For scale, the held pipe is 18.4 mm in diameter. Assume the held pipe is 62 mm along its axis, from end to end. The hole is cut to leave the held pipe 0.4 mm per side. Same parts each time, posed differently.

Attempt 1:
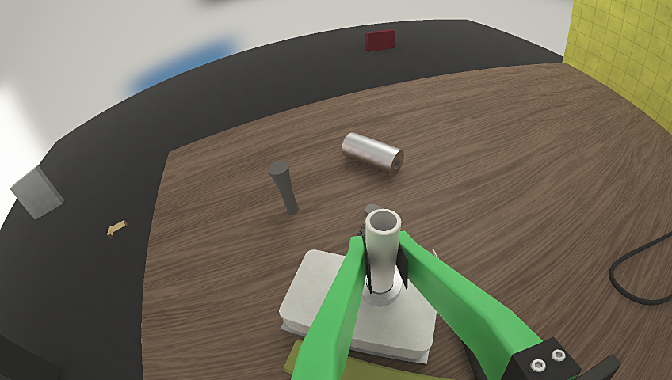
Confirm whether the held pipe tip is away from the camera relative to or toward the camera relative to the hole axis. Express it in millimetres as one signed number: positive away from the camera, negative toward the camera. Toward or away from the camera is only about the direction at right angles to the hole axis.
0.0
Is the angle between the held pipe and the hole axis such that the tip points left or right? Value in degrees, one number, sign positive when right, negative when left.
0.0
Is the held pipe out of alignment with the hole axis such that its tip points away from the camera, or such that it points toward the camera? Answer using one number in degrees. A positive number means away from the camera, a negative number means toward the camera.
0.0

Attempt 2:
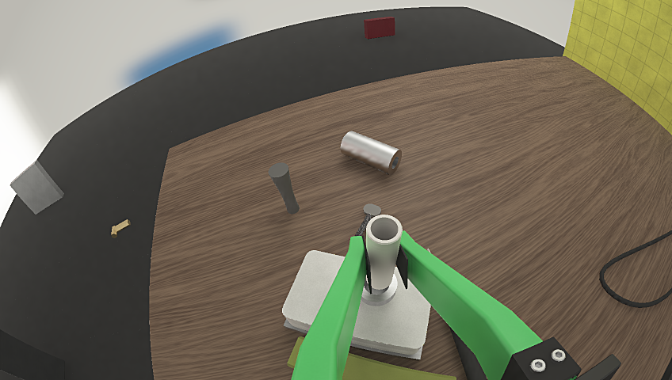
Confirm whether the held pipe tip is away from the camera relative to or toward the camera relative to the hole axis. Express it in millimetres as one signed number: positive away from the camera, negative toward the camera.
-0.9
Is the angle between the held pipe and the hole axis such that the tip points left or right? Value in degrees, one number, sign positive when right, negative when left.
-0.7
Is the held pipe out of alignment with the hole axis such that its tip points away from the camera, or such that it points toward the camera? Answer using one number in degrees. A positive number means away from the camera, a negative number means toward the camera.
3.9

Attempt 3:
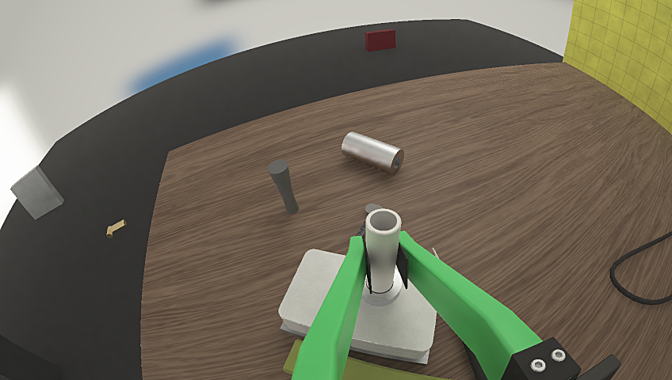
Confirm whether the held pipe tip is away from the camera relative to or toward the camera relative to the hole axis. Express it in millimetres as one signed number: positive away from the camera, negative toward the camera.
0.3
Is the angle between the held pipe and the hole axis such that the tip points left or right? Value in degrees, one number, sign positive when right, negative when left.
-0.1
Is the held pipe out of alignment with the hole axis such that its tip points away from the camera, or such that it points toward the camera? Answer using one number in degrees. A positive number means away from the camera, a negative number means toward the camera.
-0.1

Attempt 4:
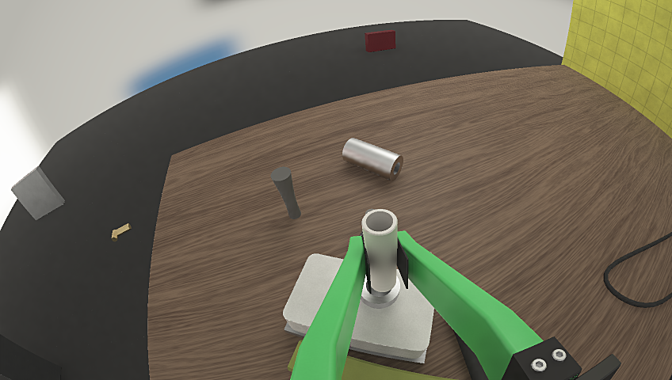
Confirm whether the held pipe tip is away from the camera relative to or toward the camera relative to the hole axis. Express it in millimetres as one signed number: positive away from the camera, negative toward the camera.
-2.0
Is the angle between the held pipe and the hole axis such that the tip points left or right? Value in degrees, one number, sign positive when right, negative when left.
3.8
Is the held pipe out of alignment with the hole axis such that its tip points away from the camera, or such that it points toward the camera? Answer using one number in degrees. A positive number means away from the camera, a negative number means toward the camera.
0.7

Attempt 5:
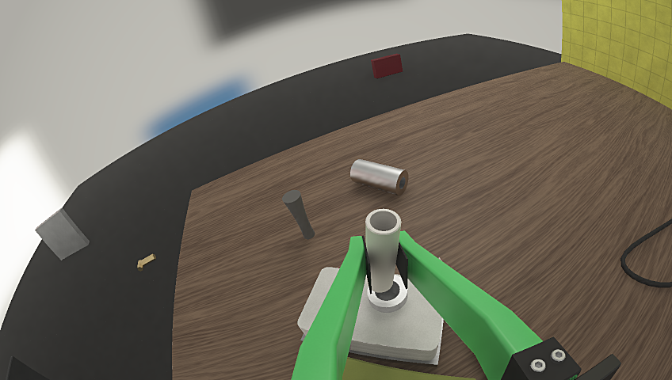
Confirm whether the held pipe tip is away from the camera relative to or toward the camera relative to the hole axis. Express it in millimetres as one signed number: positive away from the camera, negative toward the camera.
-4.3
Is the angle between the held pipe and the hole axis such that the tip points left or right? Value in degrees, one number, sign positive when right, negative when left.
-6.9
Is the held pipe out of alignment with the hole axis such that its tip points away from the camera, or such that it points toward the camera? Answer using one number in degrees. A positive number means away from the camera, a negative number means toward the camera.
6.7

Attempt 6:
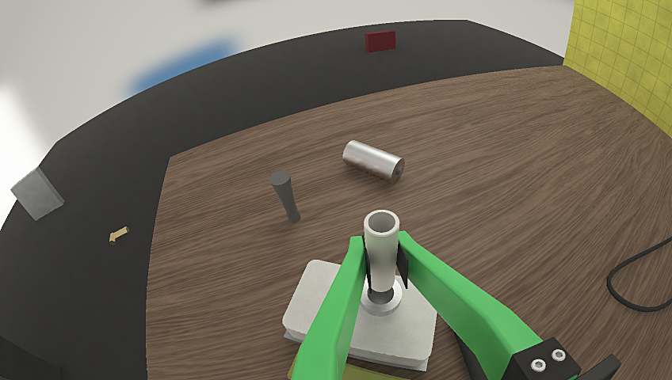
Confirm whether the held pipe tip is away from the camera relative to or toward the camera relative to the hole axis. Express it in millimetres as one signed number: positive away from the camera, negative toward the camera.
4.7
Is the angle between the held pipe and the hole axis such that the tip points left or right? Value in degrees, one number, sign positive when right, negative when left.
1.6
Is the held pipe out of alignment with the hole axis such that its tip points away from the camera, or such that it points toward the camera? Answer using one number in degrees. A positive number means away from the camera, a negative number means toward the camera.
1.3

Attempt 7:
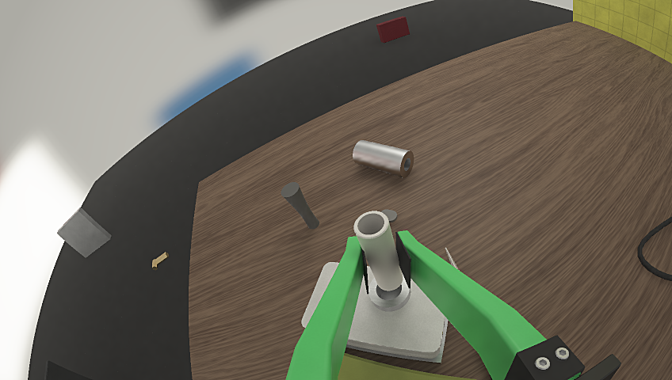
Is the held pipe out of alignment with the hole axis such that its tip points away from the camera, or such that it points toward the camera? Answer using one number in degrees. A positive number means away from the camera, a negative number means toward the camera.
0.7

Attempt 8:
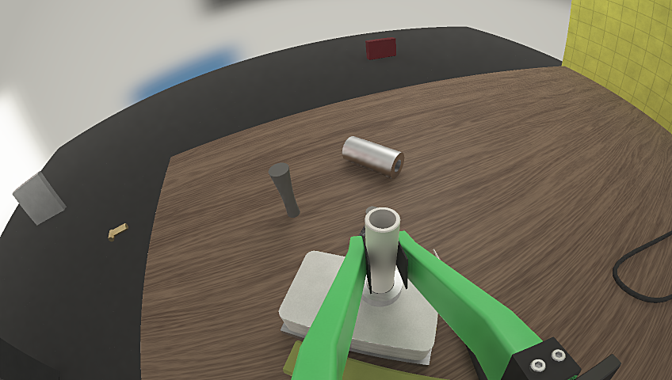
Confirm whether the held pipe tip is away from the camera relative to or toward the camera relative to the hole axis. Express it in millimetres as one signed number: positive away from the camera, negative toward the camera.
0.0
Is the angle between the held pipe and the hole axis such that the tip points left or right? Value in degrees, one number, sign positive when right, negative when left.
0.0
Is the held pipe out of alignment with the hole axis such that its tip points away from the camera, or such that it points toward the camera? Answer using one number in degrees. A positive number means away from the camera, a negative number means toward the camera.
0.0
